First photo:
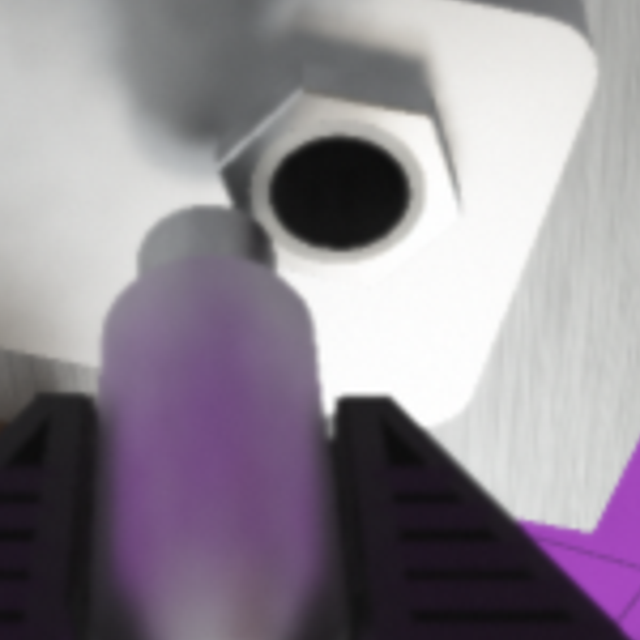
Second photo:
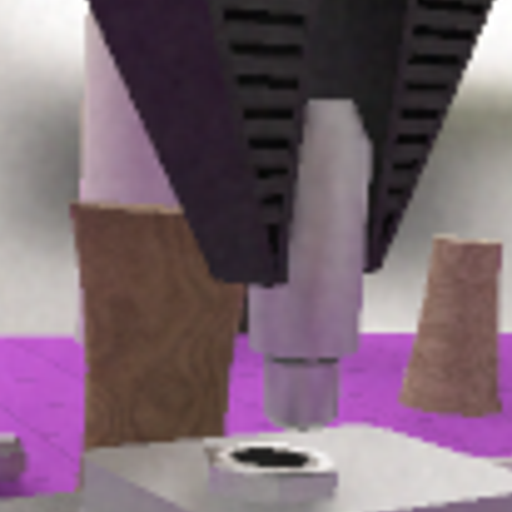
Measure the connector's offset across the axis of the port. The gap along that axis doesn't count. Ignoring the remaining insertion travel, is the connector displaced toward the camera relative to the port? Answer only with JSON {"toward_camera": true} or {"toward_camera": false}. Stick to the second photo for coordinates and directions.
{"toward_camera": false}
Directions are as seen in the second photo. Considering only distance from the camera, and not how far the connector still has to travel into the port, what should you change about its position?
Move it closer to the camera
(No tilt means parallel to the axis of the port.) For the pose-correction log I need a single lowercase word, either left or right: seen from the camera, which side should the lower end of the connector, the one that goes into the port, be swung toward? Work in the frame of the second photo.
left
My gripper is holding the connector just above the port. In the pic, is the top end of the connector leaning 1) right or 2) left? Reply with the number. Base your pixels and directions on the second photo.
2
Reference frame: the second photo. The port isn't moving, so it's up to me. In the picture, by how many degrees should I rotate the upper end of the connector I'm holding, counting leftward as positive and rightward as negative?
-2°
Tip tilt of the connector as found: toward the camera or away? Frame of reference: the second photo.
As found, the tip is tilted 5° away from the camera.
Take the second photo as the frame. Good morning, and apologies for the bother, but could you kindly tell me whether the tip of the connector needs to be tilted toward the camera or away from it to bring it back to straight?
Toward
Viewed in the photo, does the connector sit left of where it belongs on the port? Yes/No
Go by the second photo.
No
